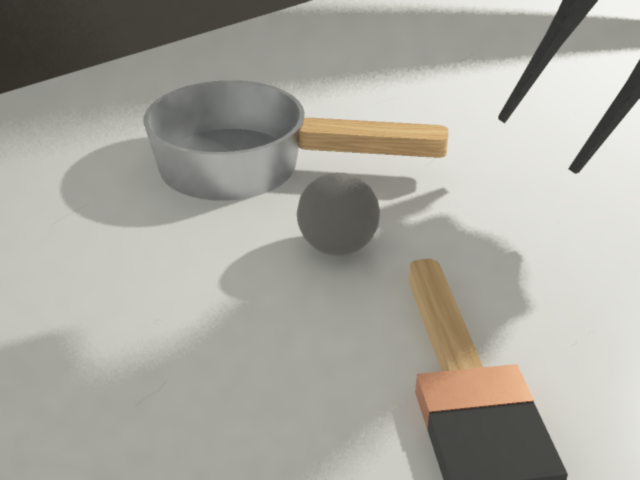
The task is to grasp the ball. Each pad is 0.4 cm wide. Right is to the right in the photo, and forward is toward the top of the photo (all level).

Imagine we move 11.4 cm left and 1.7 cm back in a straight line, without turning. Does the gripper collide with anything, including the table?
No.
